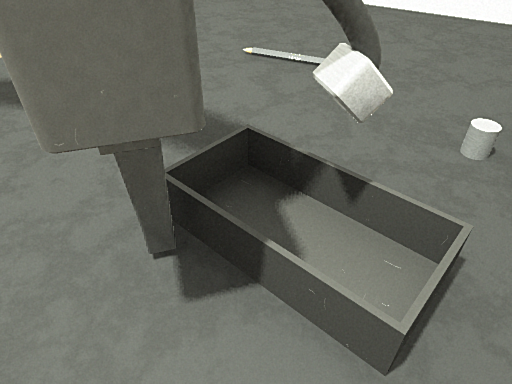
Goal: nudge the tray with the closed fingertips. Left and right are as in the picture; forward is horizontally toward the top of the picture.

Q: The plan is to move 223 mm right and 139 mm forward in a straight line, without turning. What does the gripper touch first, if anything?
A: The tray
